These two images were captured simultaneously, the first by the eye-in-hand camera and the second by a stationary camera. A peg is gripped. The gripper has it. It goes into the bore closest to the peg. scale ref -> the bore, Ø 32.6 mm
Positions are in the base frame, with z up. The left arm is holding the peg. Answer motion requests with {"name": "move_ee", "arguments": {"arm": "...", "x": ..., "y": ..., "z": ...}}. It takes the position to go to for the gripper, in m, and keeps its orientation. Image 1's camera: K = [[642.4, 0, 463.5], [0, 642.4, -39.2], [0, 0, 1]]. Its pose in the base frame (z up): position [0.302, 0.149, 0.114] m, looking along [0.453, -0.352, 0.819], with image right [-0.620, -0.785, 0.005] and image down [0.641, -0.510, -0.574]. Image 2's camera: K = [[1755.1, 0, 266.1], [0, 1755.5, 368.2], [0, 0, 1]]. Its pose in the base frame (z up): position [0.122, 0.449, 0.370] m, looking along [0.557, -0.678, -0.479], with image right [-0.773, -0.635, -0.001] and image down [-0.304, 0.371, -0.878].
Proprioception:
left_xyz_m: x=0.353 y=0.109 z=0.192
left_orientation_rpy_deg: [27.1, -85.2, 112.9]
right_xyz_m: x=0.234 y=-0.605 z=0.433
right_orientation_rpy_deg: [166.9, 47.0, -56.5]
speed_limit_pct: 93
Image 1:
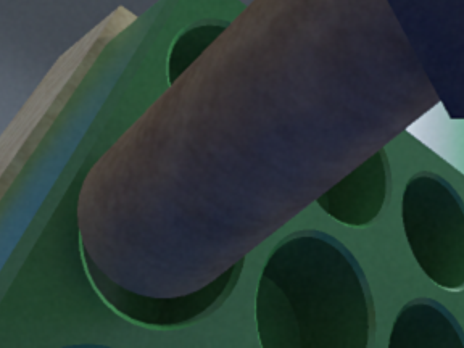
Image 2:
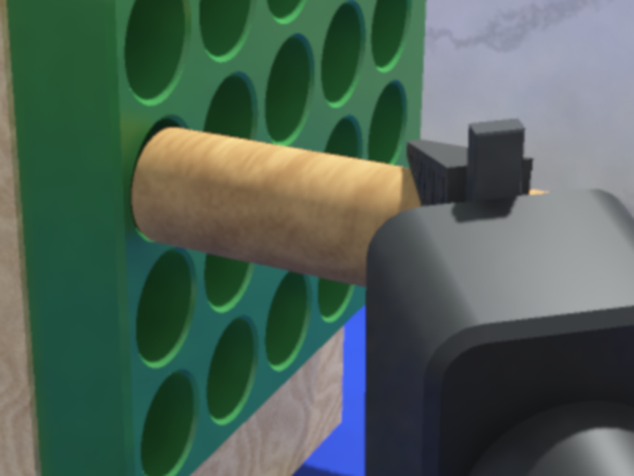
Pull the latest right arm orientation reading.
[166.9, 47.0, -56.5]

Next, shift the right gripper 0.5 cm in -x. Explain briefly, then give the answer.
Now at x=0.234 y=-0.605 z=0.433
Move by x=-0.005 y=0.000 z=0.000
x: 0.234 - 0.005 = 0.229
y: -0.605 + 0.000 = -0.605
z: 0.433 + 0.000 = 0.433
Answer: {"name": "move_ee", "arguments": {"arm": "right", "x": 0.229, "y": -0.605, "z": 0.433}}

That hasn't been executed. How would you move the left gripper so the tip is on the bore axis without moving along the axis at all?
{"name": "move_ee", "arguments": {"arm": "left", "x": 0.354, "y": 0.105, "z": 0.192}}
